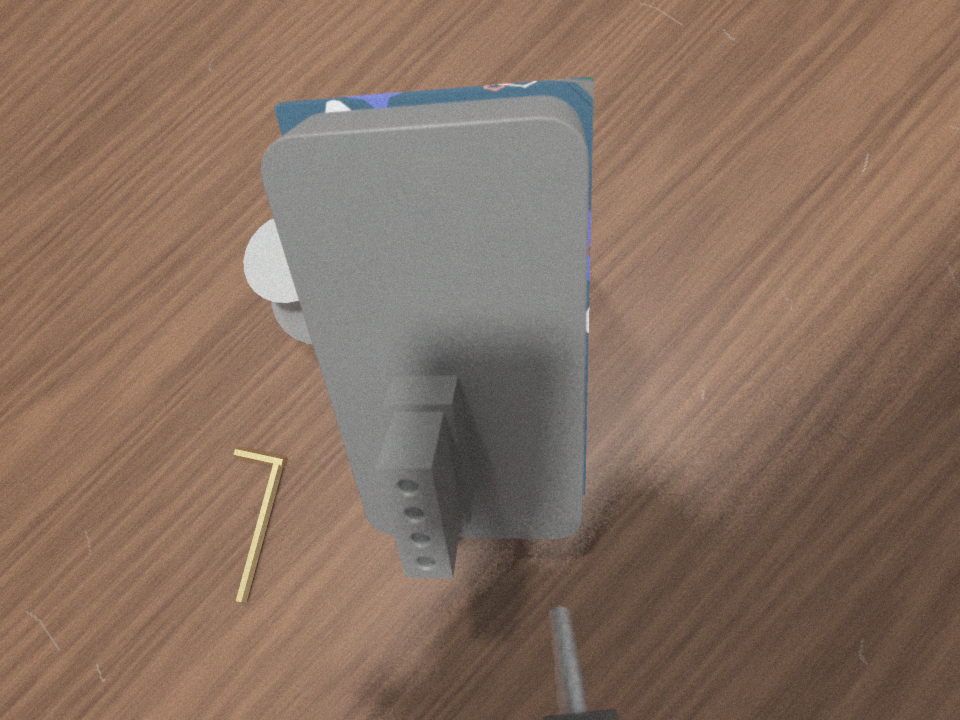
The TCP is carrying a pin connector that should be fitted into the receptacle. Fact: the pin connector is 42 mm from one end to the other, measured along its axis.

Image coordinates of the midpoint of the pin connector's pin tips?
(562, 655)
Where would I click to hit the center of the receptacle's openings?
(417, 527)
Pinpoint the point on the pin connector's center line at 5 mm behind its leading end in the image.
(568, 687)
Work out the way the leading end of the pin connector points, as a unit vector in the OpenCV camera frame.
[-0.05, -0.57, 0.82]
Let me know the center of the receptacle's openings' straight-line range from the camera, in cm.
12.4 cm
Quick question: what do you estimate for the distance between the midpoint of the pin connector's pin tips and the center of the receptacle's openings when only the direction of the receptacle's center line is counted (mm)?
27.0 mm
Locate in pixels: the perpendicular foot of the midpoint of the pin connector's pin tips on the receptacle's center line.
(388, 658)
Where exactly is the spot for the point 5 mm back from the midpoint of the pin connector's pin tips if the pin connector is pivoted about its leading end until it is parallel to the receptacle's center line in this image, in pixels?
(563, 687)
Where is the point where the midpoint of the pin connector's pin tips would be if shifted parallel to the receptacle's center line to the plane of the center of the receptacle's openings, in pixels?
(559, 518)
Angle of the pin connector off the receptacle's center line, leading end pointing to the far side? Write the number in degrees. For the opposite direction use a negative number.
1
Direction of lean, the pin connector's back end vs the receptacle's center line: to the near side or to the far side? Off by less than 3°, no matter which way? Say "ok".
ok
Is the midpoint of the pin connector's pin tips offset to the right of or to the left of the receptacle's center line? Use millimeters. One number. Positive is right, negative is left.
28.2
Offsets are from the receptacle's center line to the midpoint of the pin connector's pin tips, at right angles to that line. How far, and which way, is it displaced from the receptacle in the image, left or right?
28.2 mm right
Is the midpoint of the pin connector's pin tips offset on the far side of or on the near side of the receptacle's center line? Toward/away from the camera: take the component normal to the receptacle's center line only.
near side
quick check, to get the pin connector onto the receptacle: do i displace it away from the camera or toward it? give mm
away from the camera, 7.9 mm
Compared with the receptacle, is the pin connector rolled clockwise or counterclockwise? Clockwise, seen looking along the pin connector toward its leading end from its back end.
counterclockwise
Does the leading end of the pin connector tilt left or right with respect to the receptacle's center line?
left
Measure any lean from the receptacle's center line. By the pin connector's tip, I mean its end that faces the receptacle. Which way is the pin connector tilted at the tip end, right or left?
Left
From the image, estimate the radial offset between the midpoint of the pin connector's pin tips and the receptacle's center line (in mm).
29.3 mm
